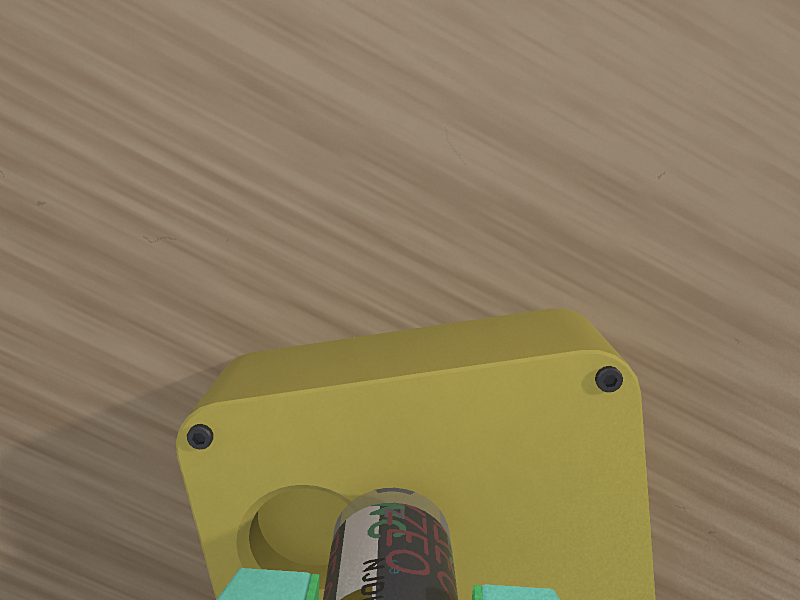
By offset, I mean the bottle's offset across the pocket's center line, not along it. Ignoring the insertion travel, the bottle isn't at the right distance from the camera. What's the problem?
It's too close to the camera.
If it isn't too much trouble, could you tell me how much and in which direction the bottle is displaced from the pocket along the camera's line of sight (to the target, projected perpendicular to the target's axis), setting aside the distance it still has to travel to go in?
7.7 mm toward the camera
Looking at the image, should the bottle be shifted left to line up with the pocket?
Yes
